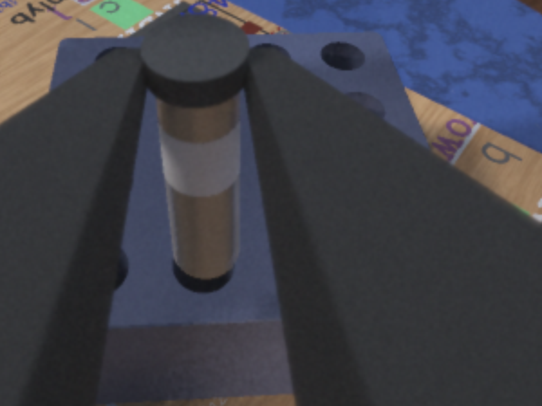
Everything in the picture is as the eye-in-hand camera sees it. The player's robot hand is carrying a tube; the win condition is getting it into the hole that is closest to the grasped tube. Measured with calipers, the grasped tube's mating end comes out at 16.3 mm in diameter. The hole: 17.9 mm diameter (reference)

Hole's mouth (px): [203, 264]
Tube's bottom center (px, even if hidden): [206, 250]
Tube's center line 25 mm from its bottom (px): [202, 186]
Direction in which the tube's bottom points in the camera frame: [0.02, 0.77, 0.64]
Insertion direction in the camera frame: [-0.02, 0.76, 0.65]
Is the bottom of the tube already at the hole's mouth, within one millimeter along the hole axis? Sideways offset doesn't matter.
No
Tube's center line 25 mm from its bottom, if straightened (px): [207, 188]
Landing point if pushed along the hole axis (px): [205, 298]
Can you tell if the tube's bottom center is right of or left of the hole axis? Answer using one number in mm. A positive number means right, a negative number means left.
1
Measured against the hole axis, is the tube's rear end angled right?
No
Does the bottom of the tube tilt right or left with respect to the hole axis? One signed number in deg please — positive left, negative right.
-2
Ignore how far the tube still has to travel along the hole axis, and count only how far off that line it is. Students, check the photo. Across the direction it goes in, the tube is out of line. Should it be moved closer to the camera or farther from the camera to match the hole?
Farther
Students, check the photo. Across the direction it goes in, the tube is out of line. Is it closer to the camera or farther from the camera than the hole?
Closer
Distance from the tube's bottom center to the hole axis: 10 mm
